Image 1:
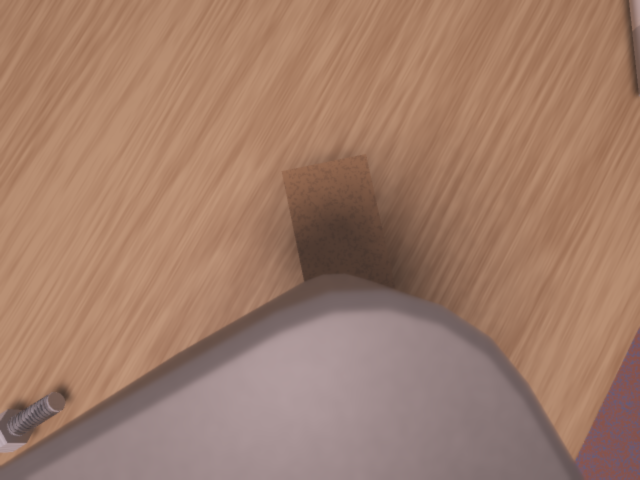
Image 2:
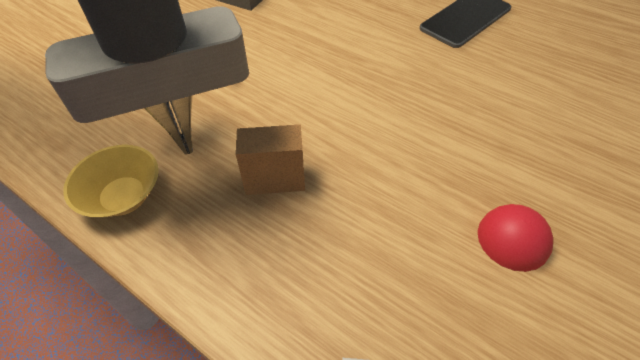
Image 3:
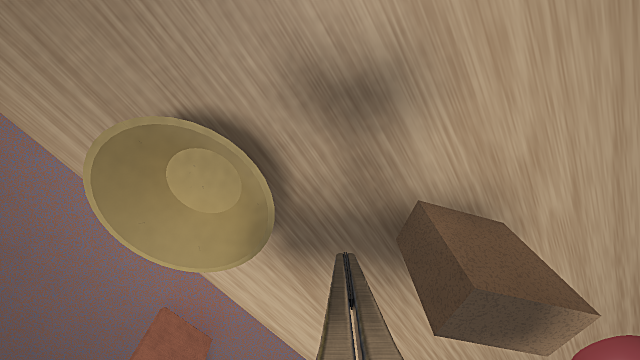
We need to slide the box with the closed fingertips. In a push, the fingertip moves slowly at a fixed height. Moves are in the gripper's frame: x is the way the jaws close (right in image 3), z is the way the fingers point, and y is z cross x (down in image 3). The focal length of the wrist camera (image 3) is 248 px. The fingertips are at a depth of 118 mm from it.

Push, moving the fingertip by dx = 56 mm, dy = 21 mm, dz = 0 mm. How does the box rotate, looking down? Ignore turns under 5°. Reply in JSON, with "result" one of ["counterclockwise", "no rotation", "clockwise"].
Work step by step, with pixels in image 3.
The push goes from [345, 257] to [453, 286].
In image 3, it goes mostly right.
The center of mass is at [474, 268]. Projected to the push's height, it's at [494, 296].
The push's line passes through the center of mass.
Pushing right, through the center of mass, slides it with almost no turn.
Answer: {"result": "no rotation"}
